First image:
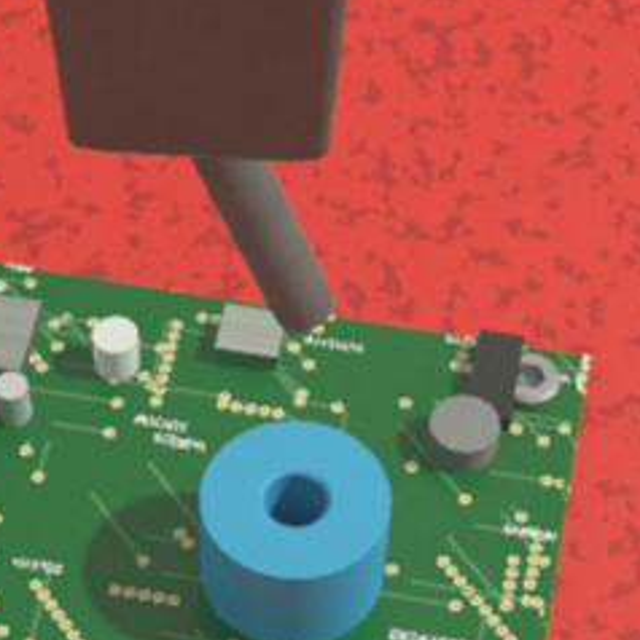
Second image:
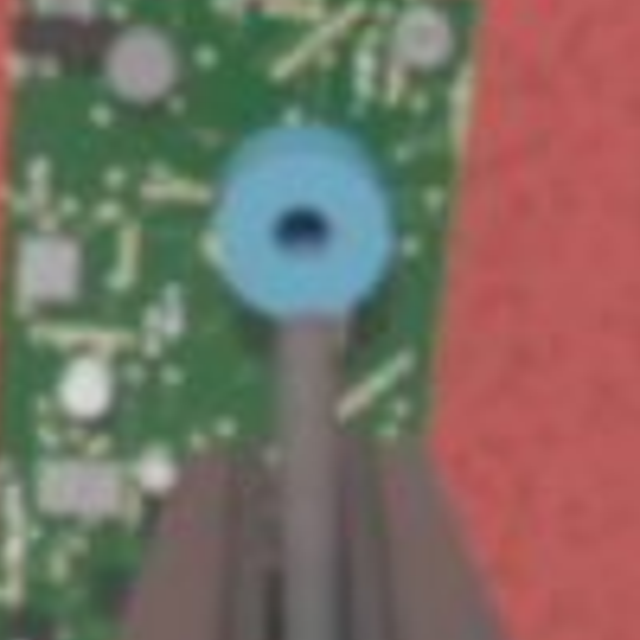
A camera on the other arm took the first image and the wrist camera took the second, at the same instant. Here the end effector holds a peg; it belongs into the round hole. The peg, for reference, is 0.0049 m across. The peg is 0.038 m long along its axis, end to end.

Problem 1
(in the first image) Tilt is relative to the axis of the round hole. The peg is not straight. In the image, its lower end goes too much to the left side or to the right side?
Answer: right
